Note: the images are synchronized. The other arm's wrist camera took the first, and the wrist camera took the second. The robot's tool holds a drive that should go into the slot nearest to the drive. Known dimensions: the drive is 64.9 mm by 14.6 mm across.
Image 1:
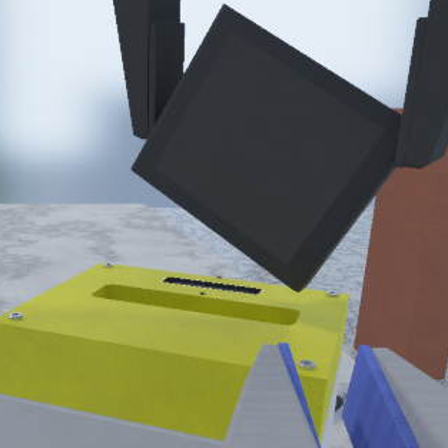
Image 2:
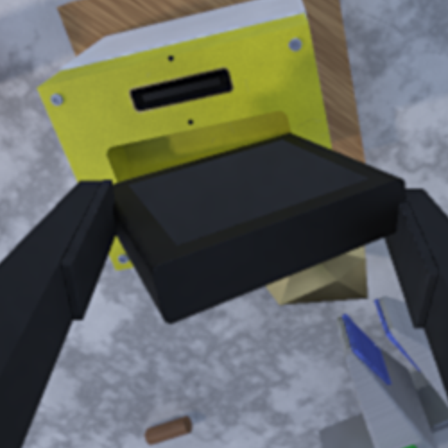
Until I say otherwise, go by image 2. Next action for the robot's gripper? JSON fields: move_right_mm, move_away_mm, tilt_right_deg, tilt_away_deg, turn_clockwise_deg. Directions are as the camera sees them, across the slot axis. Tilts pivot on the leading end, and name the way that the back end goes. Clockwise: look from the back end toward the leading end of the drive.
{"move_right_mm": -5.3, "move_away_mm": 3.3, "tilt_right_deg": -24, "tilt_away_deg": 16, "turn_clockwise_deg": -6}
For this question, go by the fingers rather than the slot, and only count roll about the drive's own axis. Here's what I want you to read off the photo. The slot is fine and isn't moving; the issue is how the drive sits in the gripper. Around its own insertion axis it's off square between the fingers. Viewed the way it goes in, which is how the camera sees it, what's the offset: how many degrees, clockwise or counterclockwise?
10 degrees counterclockwise
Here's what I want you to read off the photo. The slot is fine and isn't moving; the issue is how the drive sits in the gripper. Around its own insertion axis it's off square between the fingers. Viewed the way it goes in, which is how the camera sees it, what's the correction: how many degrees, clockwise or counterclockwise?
10 degrees clockwise
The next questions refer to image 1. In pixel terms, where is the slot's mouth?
x=193, y=303
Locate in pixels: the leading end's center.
x=217, y=226
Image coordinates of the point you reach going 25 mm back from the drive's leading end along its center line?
x=263, y=156
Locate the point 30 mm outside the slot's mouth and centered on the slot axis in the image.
x=198, y=211
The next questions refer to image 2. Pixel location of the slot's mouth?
x=199, y=150
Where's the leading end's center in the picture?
x=208, y=178
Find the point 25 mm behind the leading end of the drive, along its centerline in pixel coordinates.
x=241, y=204
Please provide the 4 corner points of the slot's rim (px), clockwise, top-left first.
x=103, y=148, x=286, y=109, x=295, y=153, x=119, y=189
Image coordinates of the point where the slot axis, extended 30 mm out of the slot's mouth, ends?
x=187, y=189
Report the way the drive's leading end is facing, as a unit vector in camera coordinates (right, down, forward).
[-0.44, -0.27, 0.85]
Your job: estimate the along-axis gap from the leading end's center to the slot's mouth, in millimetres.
26
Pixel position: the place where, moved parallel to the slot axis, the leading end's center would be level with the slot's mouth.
x=216, y=146
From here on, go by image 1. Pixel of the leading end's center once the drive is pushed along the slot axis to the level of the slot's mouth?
x=211, y=305
